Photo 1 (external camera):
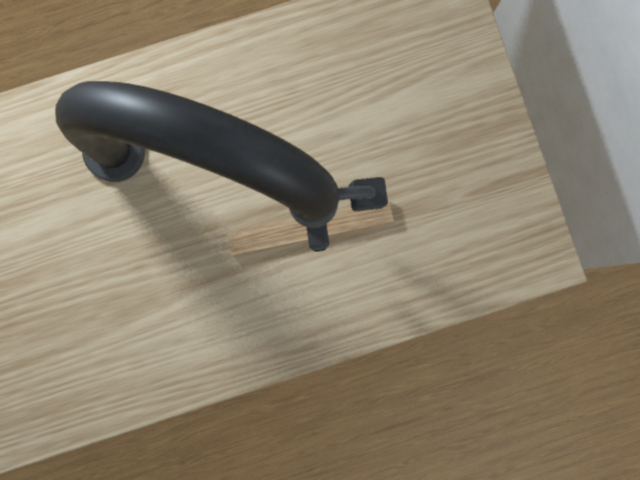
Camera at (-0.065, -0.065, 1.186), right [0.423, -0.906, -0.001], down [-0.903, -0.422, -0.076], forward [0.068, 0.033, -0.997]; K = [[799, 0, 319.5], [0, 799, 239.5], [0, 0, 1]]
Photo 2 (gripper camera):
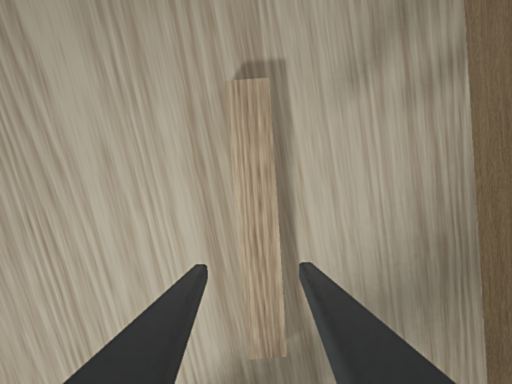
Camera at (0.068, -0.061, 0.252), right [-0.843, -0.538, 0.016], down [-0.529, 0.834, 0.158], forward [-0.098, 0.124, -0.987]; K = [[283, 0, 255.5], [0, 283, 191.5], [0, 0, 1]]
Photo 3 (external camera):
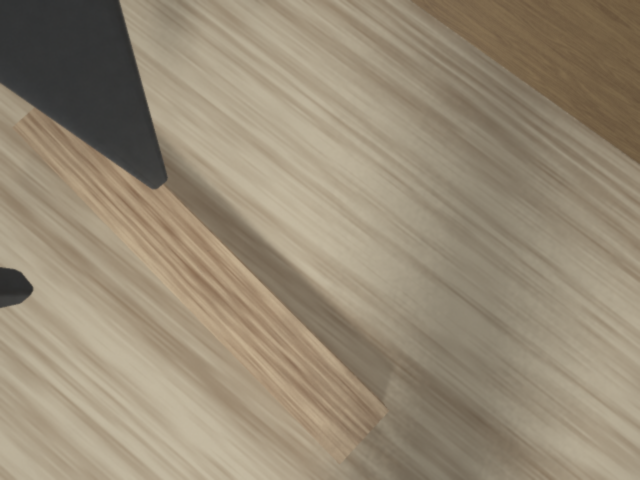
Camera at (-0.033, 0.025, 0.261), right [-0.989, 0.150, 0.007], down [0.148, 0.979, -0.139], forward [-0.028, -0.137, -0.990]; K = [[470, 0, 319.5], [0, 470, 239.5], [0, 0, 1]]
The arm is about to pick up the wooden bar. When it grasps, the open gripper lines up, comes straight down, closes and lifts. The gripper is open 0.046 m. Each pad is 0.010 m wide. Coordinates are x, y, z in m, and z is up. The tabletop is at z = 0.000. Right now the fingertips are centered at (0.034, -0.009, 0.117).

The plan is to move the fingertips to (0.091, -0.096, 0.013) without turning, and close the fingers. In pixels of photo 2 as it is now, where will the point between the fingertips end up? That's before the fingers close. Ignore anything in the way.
(250, 95)

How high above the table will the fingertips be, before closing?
0.013 m

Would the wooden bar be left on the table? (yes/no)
no

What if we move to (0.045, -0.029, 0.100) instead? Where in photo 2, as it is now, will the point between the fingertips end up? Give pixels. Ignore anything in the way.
(255, 218)

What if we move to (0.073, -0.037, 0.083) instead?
(223, 177)

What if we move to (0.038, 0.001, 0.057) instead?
(240, 243)

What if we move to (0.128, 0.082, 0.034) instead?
(93, 258)

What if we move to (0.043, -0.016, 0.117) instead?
(246, 250)

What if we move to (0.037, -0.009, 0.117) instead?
(248, 268)

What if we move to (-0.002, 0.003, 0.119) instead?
(299, 327)
